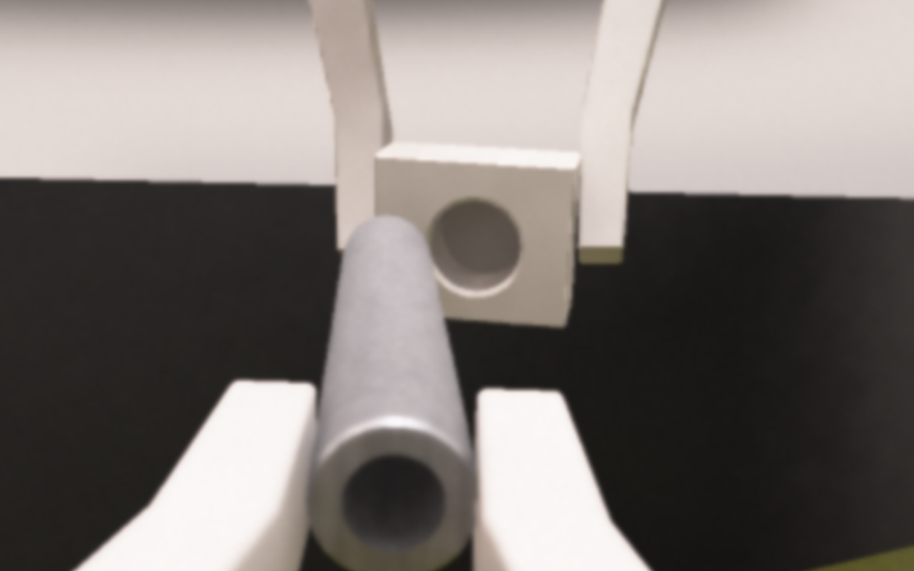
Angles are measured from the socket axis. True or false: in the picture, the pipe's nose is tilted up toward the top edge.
False
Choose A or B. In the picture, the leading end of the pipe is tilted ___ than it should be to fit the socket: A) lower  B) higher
A
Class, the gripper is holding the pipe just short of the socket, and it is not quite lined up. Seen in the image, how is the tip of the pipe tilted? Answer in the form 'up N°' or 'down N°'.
down 3°
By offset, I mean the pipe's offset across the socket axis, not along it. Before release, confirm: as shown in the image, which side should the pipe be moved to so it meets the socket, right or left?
Right
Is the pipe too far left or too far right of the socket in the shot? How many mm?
Left, 16 mm
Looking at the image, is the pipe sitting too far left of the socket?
Yes
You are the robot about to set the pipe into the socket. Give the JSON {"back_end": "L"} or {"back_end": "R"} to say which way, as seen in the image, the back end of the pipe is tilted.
{"back_end": "R"}
